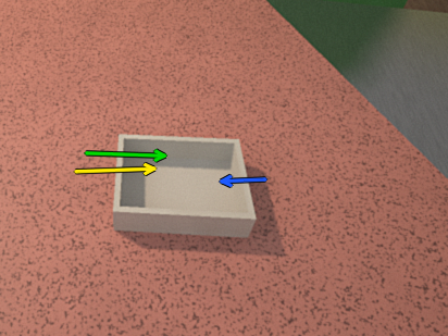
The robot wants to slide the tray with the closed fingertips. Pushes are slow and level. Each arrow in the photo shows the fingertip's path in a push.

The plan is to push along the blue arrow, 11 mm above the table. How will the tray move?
It slides along with almost no turn.

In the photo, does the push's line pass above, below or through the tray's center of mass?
Through it

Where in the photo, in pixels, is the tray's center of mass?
(178, 185)

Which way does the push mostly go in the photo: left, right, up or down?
left

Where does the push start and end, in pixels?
From (265, 179) to (221, 181)
